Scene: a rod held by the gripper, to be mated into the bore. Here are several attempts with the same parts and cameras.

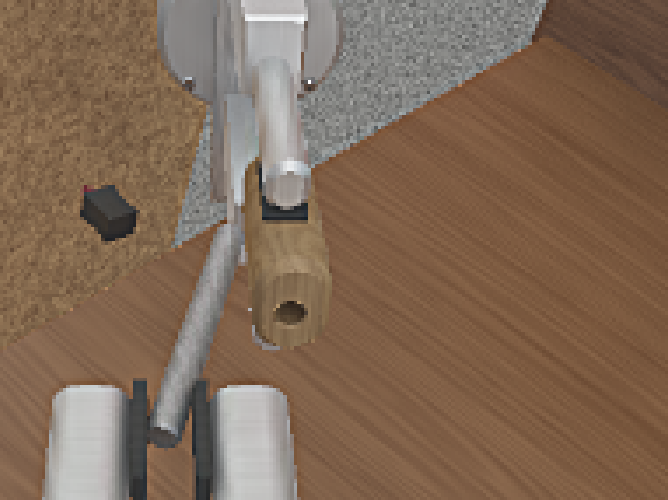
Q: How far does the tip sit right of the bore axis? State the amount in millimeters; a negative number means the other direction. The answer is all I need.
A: -10.6
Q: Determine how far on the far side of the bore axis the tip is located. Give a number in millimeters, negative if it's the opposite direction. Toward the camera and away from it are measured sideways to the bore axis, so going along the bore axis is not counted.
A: -25.9
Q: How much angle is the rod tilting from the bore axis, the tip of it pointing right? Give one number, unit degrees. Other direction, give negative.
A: 14
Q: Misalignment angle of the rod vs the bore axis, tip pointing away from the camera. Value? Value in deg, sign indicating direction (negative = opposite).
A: 2
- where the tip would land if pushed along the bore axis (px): (230, 225)

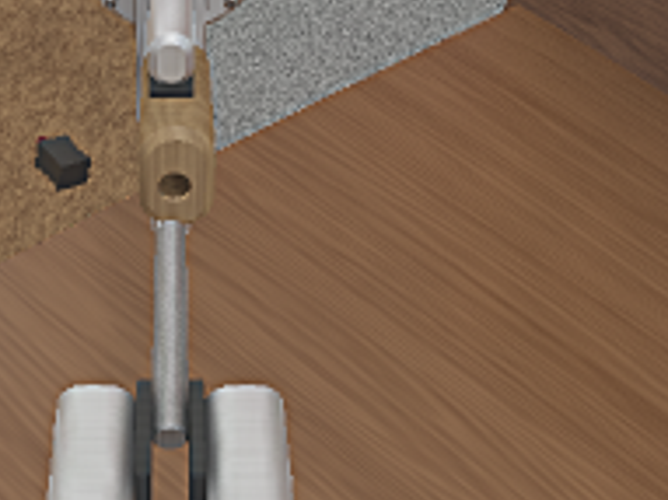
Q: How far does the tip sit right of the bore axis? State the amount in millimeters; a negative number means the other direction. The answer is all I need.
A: -0.9
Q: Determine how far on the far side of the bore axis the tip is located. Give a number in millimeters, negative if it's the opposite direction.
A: -3.3
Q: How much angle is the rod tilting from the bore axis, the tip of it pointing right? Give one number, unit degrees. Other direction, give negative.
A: 0
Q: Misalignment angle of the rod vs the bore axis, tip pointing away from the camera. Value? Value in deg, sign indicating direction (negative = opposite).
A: 0
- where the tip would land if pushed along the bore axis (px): (170, 174)

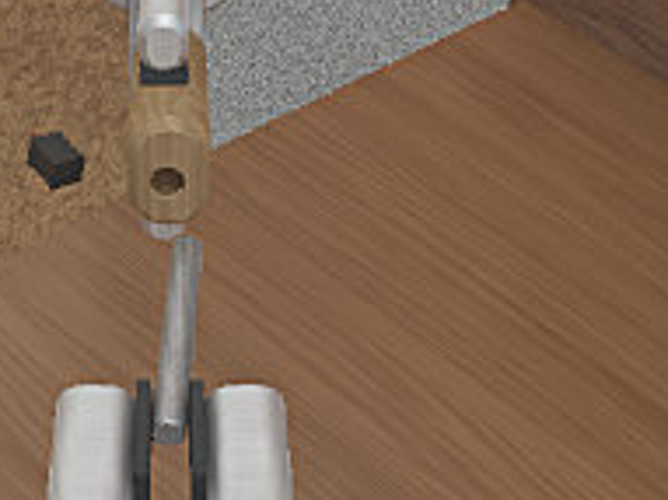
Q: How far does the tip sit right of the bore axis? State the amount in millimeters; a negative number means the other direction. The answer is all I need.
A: 4.0
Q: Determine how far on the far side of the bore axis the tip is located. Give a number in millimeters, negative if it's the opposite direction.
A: 12.1
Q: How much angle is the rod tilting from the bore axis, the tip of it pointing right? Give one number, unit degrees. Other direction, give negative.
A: 4
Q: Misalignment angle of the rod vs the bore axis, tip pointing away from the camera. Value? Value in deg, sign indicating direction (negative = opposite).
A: 5
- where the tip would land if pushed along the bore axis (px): (186, 230)

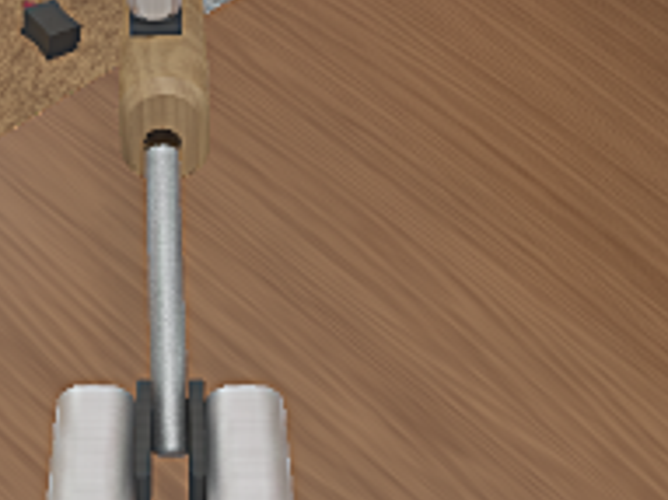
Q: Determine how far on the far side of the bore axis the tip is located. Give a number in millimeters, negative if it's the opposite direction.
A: -2.9
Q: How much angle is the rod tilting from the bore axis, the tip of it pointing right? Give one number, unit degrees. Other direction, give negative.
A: -1
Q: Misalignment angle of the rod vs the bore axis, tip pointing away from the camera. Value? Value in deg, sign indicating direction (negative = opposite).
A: -20
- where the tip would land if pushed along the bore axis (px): (161, 132)

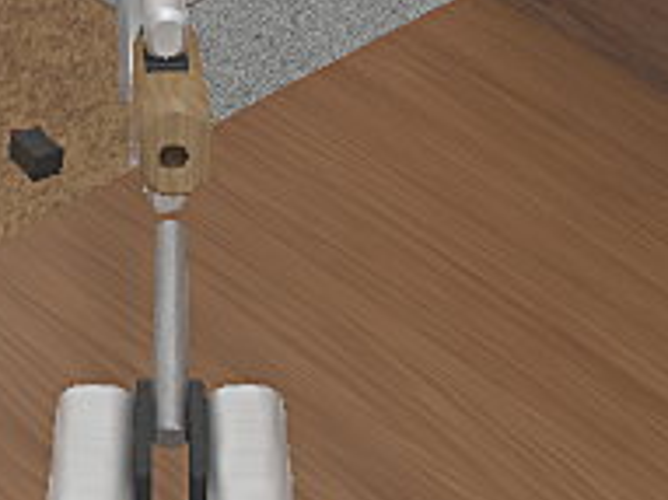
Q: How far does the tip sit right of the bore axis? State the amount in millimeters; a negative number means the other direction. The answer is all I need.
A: -2.1
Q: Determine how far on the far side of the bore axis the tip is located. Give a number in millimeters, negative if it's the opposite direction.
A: -1.4
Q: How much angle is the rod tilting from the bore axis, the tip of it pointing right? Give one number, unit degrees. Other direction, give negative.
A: 3
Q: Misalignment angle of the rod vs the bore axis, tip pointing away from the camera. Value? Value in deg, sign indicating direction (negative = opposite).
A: 0
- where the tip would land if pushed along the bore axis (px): (163, 154)

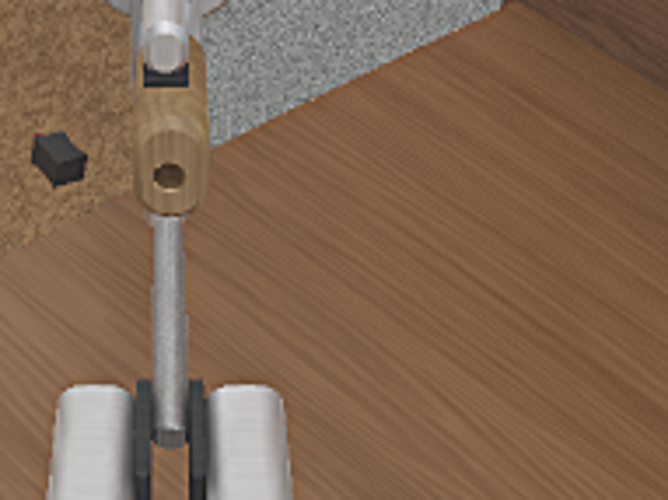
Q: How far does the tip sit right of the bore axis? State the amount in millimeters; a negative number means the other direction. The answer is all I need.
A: -0.1
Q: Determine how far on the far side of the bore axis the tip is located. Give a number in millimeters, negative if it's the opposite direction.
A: -0.1
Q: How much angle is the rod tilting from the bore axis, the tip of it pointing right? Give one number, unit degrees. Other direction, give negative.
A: 0
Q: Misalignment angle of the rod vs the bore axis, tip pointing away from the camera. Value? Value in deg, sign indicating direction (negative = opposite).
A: 0
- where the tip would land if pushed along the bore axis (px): (168, 177)

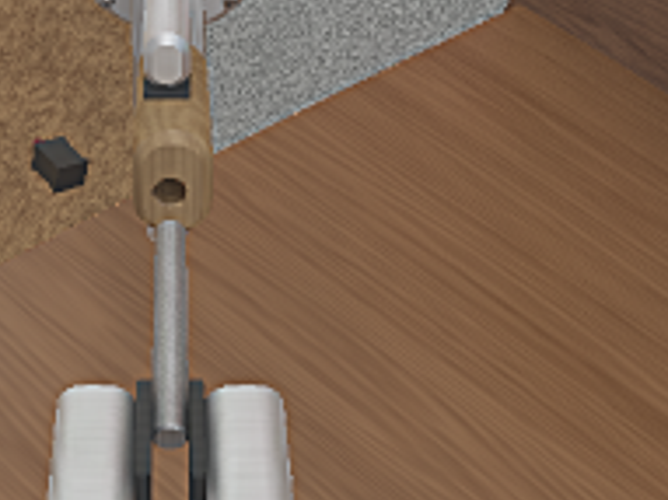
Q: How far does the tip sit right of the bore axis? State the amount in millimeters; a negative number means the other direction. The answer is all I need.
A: 0.0
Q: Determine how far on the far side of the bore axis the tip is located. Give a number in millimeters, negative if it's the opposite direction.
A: 0.0
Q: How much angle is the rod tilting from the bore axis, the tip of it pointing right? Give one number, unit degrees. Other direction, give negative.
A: 0
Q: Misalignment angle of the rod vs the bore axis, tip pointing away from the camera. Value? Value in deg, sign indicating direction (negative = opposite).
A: 0
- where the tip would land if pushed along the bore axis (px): (170, 192)

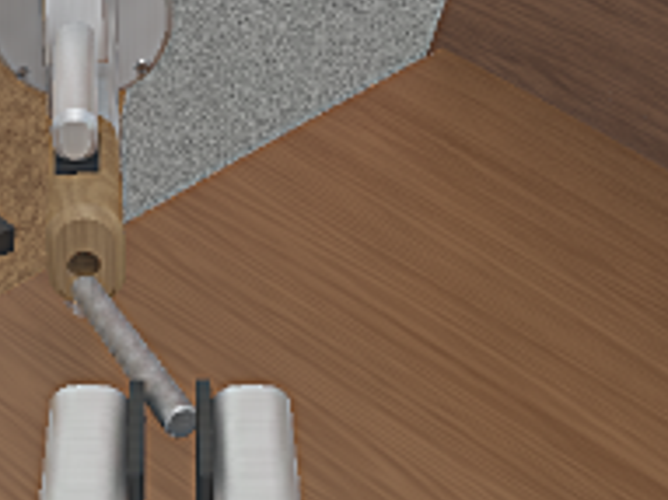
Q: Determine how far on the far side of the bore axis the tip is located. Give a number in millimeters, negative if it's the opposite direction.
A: -1.4
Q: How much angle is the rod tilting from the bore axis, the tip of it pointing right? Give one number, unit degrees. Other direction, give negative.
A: -16
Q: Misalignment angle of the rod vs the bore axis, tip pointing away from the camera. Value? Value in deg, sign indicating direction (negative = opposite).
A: 13
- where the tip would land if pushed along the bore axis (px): (84, 260)
